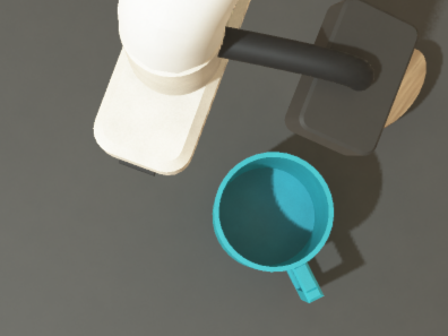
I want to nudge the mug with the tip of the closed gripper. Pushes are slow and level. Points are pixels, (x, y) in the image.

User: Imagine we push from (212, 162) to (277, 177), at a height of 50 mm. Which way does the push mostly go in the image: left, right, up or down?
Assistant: right

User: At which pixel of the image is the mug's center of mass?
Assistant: (272, 221)

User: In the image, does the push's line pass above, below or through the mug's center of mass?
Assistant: Above it

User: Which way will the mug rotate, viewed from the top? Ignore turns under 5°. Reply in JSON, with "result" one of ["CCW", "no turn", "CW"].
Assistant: {"result": "CW"}
